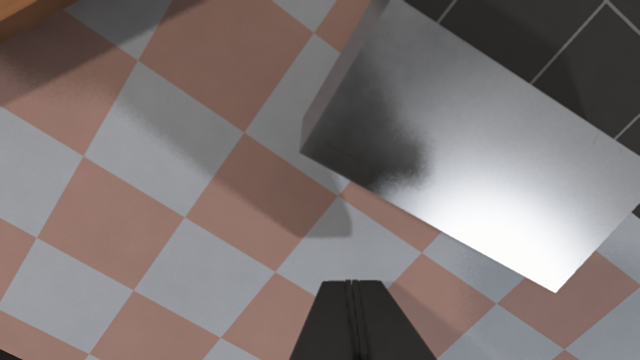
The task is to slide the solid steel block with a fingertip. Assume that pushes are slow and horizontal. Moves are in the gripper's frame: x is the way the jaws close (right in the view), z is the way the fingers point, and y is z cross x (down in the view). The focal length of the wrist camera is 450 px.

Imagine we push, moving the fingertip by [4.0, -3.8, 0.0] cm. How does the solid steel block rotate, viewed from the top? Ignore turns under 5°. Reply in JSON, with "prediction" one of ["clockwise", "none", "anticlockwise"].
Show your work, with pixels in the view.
The push goes from [351, 286] to [488, 177].
In the view, it goes mostly right.
The center of mass is at [465, 142].
The push's line passes below the center of mass.
Pushing right, below the center of mass, turns it counterclockwise.
Answer: {"prediction": "anticlockwise"}
